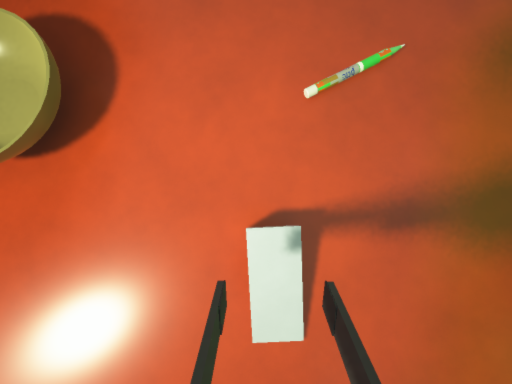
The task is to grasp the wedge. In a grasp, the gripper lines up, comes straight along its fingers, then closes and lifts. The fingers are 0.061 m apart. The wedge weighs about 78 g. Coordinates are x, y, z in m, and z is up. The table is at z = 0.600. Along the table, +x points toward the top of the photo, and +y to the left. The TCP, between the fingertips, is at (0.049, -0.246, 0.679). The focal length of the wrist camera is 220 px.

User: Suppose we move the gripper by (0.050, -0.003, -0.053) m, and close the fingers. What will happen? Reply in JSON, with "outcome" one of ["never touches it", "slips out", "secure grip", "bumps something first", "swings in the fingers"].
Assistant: {"outcome": "secure grip"}

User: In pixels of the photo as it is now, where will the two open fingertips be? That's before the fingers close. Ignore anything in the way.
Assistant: (238, 215) and (306, 215)
